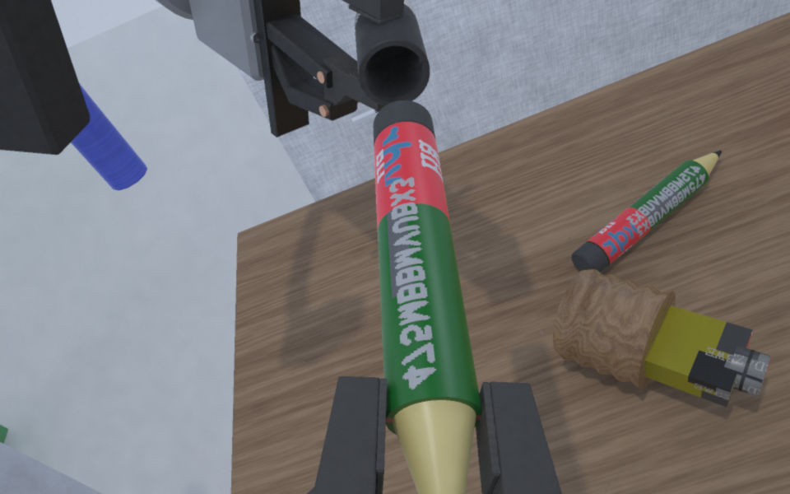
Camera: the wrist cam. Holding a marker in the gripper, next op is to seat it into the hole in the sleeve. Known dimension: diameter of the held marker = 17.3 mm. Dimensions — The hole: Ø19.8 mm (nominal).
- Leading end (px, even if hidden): [402, 124]
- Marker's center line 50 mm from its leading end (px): [416, 252]
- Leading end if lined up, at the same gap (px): [403, 124]
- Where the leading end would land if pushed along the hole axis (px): [394, 74]
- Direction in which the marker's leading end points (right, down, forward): [-0.05, -0.73, 0.68]
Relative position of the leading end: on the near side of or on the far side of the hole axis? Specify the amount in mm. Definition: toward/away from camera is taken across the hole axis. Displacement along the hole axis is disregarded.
0.0 mm
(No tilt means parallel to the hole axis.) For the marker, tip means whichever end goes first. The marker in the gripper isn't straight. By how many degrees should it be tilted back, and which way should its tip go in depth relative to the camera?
2°, tip away from the camera
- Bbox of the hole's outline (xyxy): [364, 45, 424, 101]
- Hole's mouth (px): [394, 74]
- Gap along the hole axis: 30.1 mm
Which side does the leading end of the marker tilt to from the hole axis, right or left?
Right
